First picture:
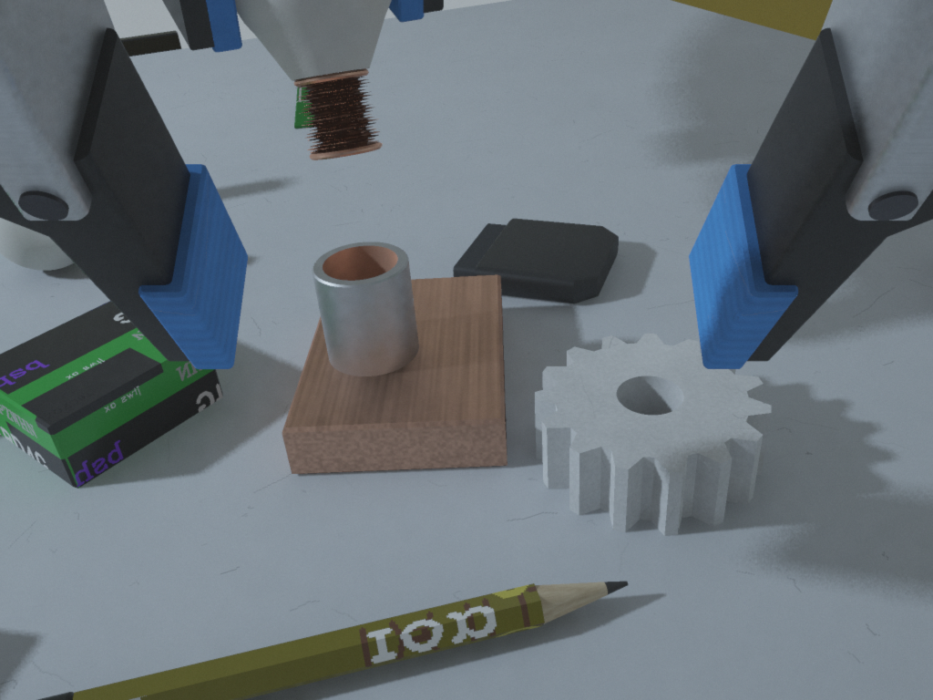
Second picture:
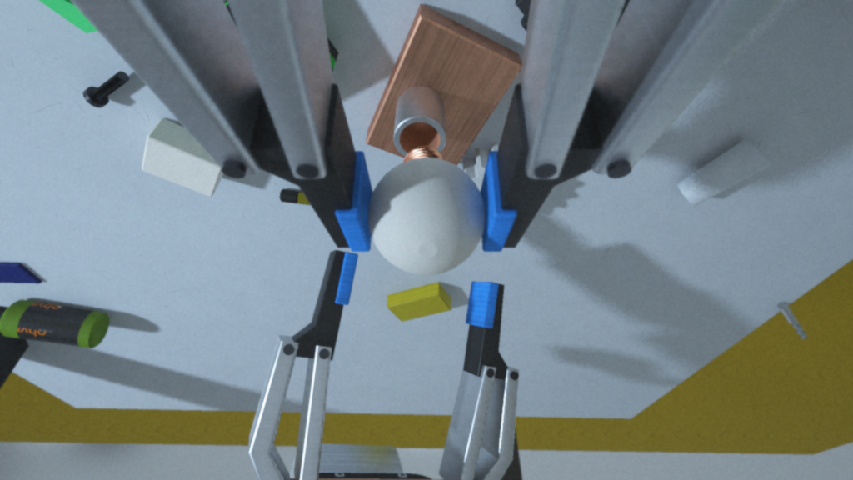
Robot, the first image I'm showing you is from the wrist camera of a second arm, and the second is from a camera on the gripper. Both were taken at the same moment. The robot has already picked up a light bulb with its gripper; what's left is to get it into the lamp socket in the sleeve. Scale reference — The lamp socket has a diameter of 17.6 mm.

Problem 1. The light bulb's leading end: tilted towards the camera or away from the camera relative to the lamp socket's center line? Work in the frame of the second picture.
away
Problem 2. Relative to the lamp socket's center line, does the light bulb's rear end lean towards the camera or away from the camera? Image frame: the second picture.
towards
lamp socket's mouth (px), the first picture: (360,262)
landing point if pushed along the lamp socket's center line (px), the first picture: (361,251)
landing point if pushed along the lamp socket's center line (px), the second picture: (424,129)
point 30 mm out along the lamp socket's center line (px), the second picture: (418,186)
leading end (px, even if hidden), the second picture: (424,165)
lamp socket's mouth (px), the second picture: (419,140)
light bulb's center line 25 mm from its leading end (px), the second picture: (425,196)
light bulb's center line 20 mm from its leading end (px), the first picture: (327,59)
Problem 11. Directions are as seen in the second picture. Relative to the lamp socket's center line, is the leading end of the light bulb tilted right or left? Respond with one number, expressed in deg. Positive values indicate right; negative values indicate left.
-0.9
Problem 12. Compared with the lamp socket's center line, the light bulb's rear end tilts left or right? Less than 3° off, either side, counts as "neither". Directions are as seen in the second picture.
neither
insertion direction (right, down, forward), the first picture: [0.07, 0.84, 0.54]
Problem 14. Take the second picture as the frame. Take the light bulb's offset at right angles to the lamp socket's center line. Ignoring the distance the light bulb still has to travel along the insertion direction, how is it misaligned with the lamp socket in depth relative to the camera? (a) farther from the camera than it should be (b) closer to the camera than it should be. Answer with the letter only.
b
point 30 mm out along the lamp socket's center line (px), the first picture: (340,136)
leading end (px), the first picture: (346,153)
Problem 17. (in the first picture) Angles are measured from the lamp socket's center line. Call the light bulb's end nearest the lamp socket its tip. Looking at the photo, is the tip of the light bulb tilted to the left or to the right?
To the right.
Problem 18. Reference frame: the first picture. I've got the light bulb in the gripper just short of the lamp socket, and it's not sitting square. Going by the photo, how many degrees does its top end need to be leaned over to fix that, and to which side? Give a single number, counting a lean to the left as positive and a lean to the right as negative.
-2.4°
